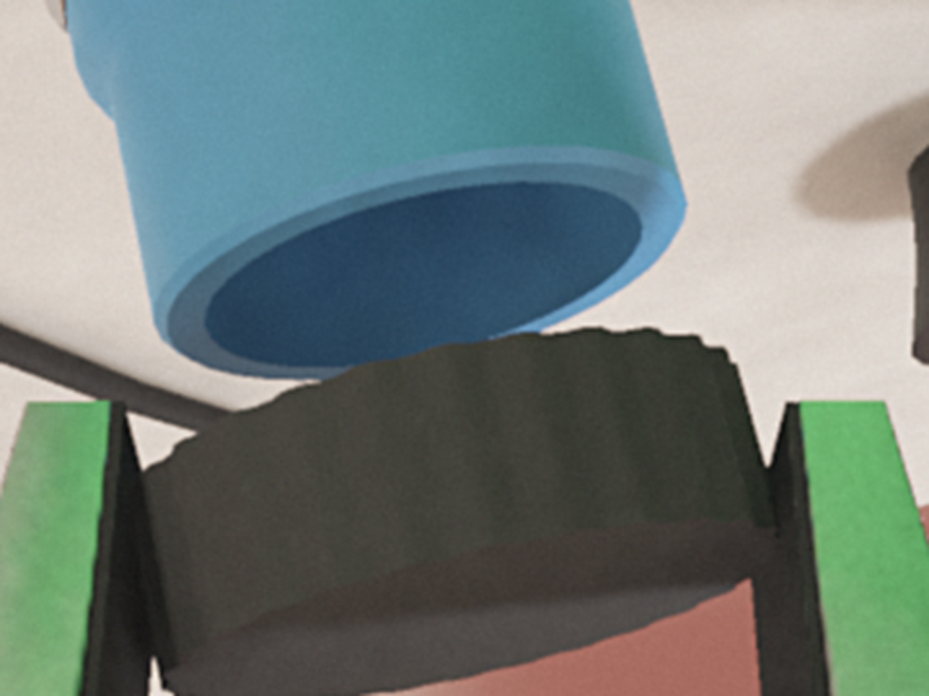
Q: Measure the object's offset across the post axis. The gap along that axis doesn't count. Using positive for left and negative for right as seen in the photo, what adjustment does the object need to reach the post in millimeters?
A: -1.9 mm

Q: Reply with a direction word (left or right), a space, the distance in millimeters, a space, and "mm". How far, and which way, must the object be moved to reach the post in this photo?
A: right 1.9 mm

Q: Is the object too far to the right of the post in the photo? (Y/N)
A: N

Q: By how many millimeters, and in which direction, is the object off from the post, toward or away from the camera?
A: 1.4 mm away from the camera
